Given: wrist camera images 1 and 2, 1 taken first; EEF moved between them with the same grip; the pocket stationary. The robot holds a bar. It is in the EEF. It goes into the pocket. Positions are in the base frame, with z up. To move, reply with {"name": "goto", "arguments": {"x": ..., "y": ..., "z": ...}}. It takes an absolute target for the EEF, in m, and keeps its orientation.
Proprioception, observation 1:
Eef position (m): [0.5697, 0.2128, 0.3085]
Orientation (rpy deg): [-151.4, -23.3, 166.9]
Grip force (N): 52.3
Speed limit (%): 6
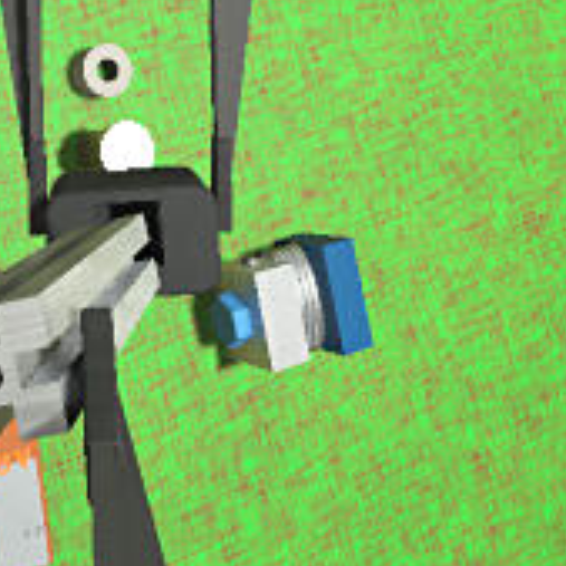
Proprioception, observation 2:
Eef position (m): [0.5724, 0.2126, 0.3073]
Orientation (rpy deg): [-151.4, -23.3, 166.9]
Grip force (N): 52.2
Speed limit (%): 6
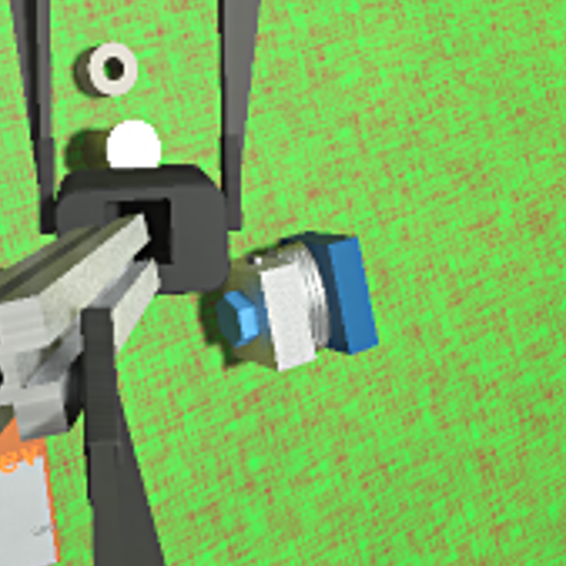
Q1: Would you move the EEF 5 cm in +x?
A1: {"name": "goto", "arguments": {"x": 0.6224, "y": 0.2126, "z": 0.3073}}
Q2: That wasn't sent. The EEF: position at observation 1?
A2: [0.5697, 0.2128, 0.3085]
